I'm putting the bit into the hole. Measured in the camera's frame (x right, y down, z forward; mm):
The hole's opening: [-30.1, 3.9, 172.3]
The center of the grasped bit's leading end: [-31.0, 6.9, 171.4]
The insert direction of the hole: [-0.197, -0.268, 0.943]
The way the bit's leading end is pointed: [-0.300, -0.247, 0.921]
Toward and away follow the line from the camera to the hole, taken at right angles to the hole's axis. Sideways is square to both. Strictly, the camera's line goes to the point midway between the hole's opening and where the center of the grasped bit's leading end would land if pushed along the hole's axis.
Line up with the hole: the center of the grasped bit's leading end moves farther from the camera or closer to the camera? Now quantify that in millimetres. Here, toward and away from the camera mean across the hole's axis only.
2.6 mm closer
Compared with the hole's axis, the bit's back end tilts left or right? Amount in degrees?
6° right
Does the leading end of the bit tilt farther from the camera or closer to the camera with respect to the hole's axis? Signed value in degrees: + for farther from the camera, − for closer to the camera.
1
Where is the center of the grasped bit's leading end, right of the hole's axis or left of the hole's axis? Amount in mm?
1.3 mm left
